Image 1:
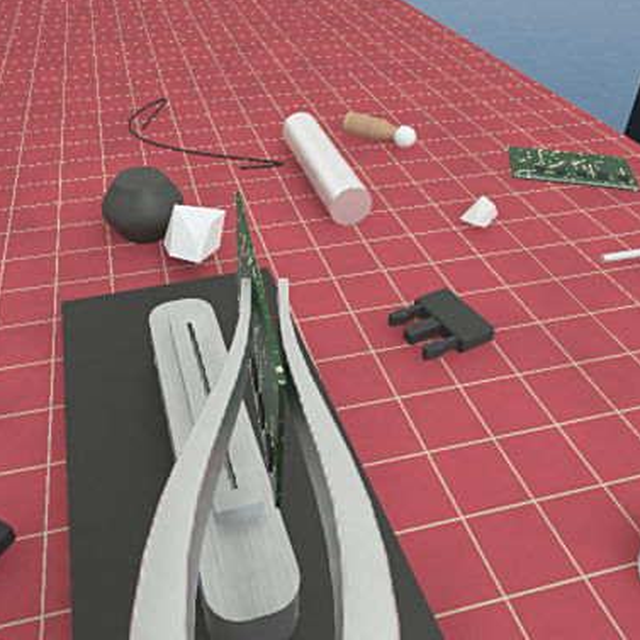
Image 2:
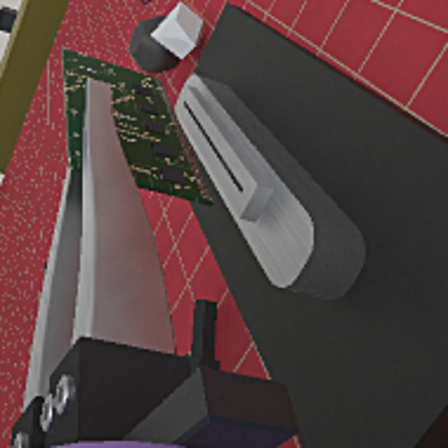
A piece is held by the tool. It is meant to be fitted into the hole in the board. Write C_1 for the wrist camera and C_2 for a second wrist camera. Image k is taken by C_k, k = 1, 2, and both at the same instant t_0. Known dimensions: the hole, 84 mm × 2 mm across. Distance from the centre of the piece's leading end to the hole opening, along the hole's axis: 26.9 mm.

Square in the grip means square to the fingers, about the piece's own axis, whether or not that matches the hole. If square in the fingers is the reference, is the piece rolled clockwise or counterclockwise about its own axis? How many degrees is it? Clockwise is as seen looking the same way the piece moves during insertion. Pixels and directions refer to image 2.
counterclockwise, 9°

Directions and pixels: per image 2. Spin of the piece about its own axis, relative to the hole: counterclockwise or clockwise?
clockwise

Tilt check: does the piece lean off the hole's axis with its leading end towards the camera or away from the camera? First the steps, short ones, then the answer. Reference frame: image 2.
If it were straight, the piece would be seen about 66° from end-on
It's seen about 64° from end-on
Its tail end leans 66 - 64 = 2° towards the camera, so its leading end points away from the camera
Answer: away

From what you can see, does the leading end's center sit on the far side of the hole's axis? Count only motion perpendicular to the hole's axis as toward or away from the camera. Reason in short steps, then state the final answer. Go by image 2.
Image 2: leading end at (182, 131), hole at (207, 138)
Image 1: leading end at (255, 390), hole at (208, 393)
Let g be the gap along the axis, d the offset away from image 2's camera, and s the offset downward in image 2
s ≈ 0.0 mm
In image 2 it looks 10.4 mm out along the axis: 0.89 g + 0.46 d = 10.4
In image 1 it looks 15.1 mm across the axis (right is positive): -0.51 d - 0.86 s = 15.1
Solving: g = 27.0 mm, d = -29.6 mm
Answer: no
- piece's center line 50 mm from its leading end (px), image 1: (255, 269)
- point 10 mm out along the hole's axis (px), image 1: (207, 374)
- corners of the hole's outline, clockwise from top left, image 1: (187, 324), (192, 324), (236, 483), (230, 484)
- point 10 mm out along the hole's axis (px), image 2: (188, 133)
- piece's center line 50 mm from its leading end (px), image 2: (65, 96)
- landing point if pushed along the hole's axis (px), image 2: (239, 148)
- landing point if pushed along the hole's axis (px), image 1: (256, 445)
